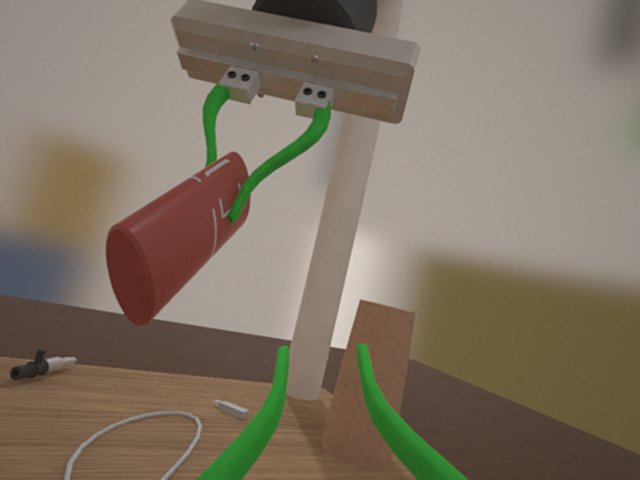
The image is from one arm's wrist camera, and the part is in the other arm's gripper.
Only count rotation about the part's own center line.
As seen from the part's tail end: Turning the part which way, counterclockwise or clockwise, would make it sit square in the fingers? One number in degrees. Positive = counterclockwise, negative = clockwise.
4
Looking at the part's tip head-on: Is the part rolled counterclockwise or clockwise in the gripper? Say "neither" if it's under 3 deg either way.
Counterclockwise
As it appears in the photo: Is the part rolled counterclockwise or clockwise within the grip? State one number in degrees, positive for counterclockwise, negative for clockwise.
4
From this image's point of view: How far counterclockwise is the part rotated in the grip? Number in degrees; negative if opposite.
4
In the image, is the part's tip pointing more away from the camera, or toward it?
Toward
